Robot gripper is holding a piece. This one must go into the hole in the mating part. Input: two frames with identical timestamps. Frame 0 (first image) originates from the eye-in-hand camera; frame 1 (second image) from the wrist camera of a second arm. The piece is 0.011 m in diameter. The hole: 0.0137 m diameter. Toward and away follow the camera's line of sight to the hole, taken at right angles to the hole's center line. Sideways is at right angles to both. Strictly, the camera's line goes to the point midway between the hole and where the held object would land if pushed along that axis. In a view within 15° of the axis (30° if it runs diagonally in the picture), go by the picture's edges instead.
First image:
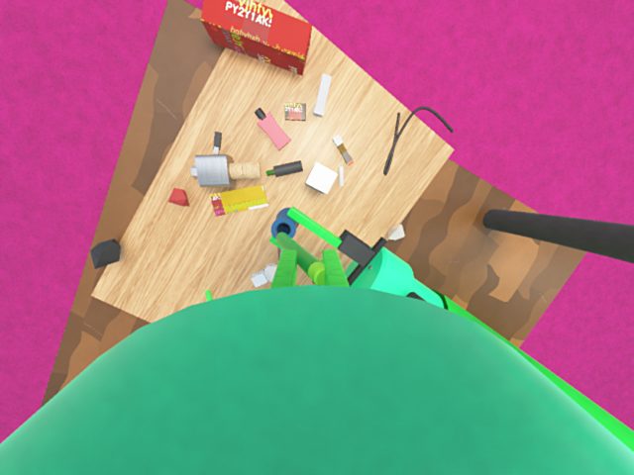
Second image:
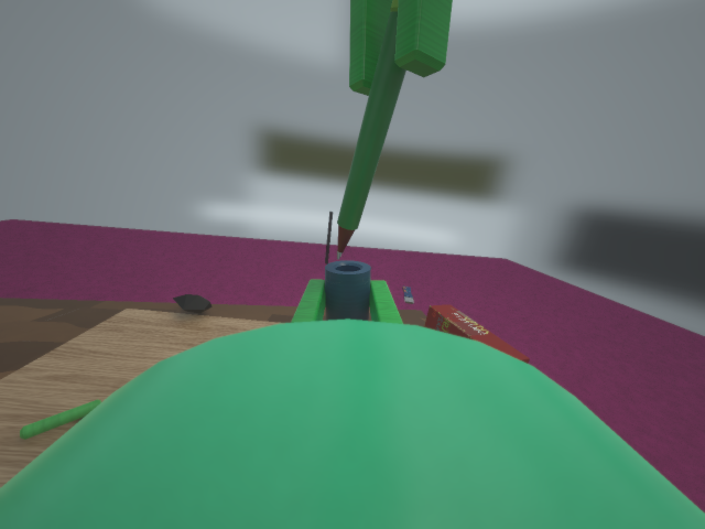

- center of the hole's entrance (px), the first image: (283, 230)
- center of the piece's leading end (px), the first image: (276, 233)
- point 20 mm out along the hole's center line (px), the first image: (280, 235)
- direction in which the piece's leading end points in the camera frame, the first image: [-0.39, -0.24, 0.89]
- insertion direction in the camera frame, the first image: [-0.03, -0.29, 0.96]
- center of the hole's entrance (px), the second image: (347, 266)
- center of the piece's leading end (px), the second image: (338, 259)
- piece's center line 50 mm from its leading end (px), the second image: (364, 165)
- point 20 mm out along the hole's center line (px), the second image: (348, 229)
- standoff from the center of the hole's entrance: 3.1 mm
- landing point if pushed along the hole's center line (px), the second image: (338, 264)
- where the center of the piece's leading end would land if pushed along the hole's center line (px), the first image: (276, 232)
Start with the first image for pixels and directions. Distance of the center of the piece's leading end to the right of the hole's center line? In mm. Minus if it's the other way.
-4.9
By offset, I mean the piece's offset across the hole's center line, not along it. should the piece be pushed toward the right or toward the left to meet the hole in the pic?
toward the right
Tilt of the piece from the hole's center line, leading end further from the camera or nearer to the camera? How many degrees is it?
further, 12°
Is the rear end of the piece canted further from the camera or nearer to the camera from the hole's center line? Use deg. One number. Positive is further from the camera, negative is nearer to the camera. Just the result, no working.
-12
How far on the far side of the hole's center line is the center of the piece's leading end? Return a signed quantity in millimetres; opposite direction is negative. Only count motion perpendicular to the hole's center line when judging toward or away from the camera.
4.8
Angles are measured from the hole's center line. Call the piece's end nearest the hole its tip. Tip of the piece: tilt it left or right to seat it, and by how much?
Right by 18°
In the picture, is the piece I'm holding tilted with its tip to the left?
Yes
